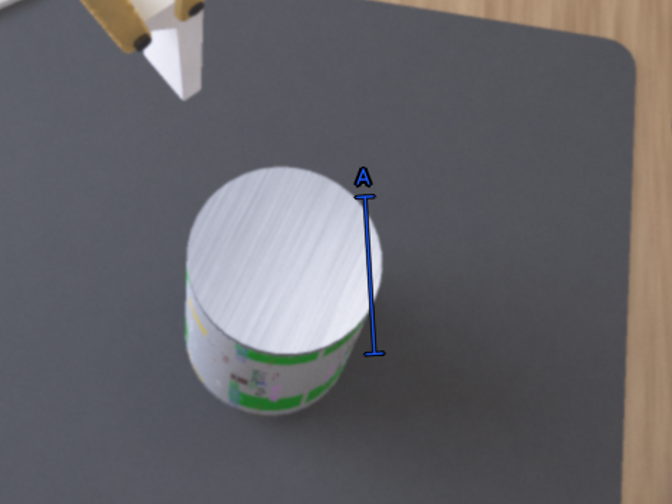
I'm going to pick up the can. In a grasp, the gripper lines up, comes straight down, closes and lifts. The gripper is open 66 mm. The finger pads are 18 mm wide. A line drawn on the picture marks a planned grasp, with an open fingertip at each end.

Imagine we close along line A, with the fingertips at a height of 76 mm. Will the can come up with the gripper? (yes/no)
no
